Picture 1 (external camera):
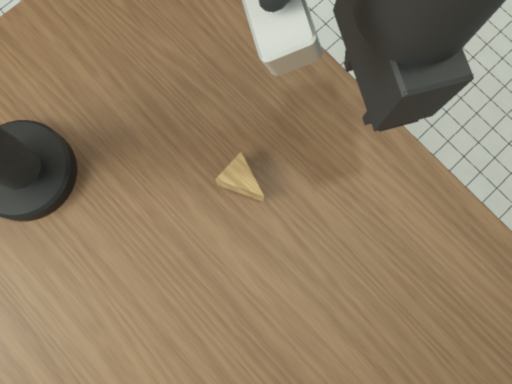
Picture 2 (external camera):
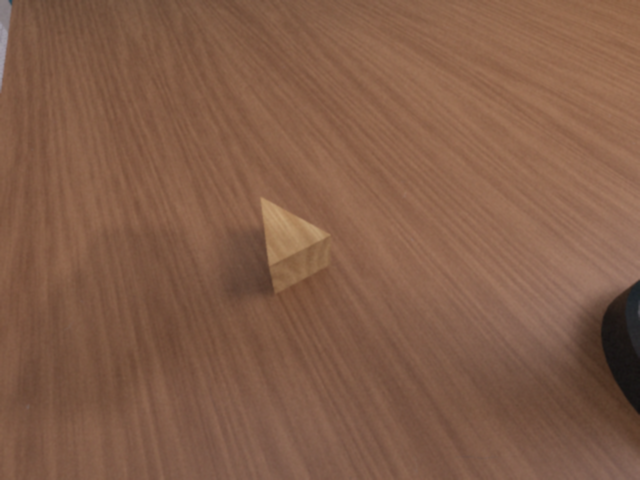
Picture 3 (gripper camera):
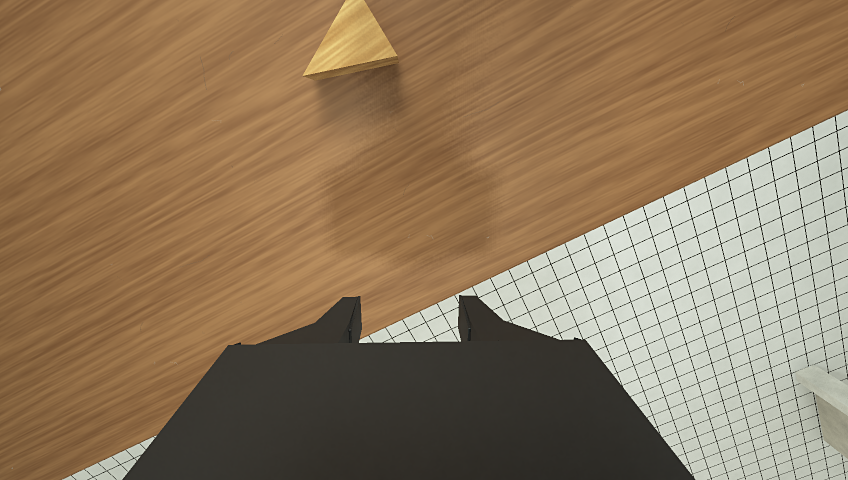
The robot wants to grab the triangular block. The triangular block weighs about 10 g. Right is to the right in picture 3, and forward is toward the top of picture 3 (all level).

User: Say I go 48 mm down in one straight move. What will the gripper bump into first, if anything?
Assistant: Nothing
